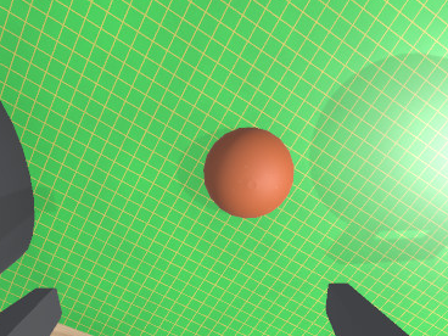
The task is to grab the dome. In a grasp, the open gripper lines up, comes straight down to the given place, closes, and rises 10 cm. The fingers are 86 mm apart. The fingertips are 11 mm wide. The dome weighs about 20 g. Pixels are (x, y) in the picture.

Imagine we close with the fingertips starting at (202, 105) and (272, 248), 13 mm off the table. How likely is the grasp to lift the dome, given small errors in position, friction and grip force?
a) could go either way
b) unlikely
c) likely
a
